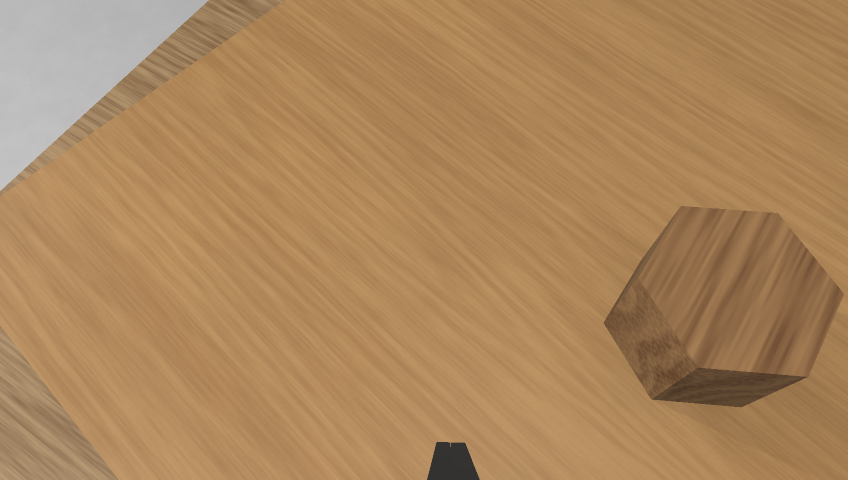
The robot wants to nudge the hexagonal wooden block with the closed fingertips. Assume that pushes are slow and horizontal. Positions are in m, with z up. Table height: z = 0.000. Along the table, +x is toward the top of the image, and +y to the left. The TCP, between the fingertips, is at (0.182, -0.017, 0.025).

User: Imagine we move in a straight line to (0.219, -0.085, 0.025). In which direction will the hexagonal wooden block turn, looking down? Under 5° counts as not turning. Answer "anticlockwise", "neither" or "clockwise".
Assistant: neither

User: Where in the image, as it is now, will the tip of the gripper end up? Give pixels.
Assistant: (682, 325)
